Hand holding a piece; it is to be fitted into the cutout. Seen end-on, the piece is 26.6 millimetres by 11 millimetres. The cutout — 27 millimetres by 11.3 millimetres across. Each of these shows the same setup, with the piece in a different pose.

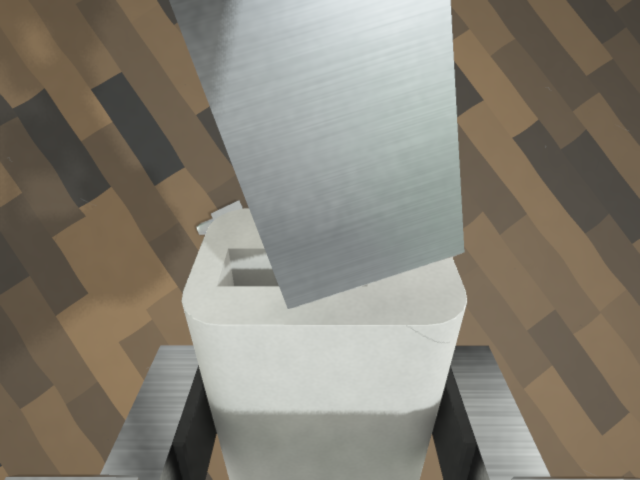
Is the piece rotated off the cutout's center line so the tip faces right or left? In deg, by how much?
right, 13°

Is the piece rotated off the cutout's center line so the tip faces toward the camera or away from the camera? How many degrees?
toward, 1°

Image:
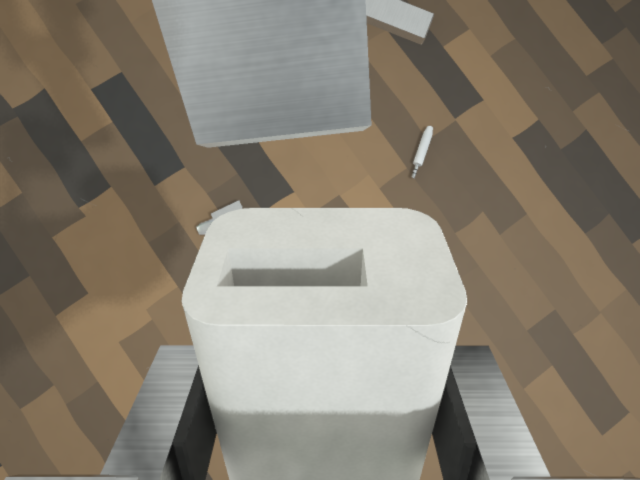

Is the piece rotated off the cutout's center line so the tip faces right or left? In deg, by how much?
right, 6°

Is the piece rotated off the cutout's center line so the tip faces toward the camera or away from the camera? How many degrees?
0°

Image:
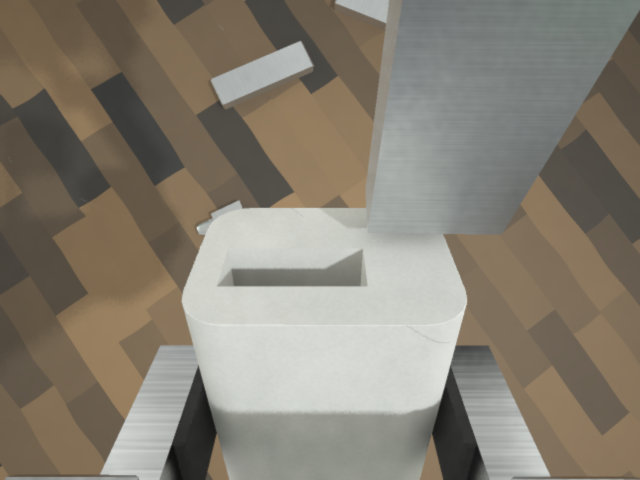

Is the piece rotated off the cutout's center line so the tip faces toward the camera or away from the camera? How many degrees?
away, 20°
